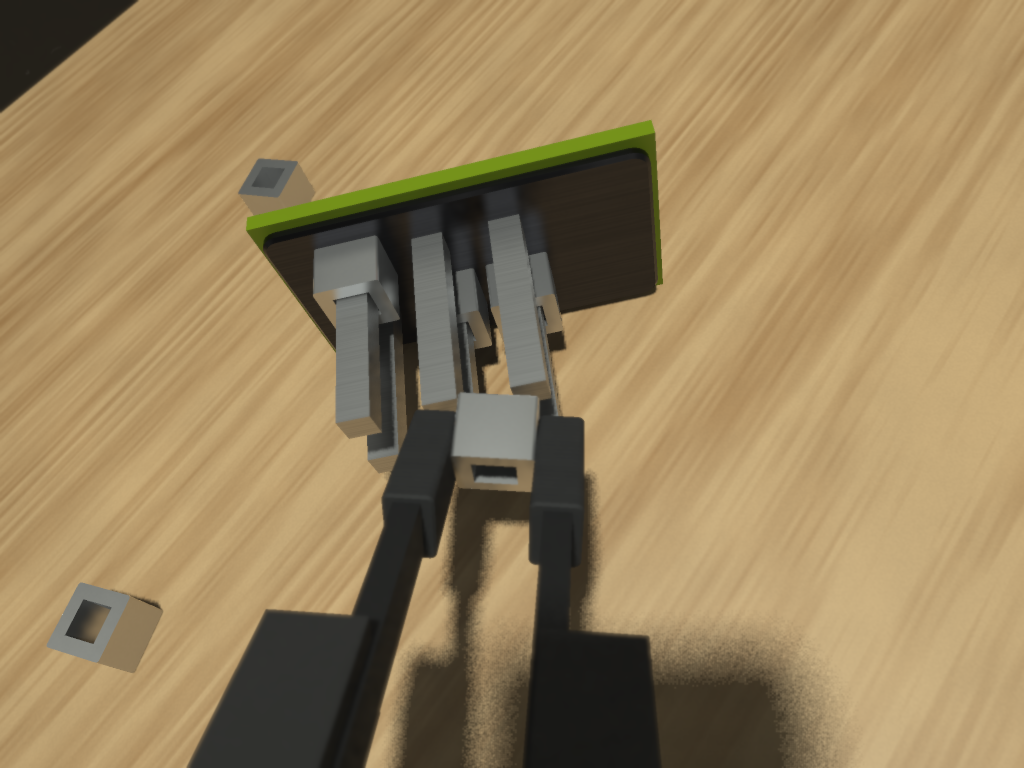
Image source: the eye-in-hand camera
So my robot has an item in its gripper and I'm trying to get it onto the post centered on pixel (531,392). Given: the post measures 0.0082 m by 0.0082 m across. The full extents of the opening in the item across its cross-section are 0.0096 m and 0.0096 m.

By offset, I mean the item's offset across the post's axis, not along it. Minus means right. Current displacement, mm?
7.4 mm
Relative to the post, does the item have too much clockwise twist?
Yes.
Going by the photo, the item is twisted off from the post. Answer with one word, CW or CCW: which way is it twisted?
CW
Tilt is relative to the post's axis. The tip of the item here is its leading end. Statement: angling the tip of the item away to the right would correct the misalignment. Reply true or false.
false
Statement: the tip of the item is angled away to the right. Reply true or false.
true
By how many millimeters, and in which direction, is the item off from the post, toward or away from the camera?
1.2 mm toward the camera
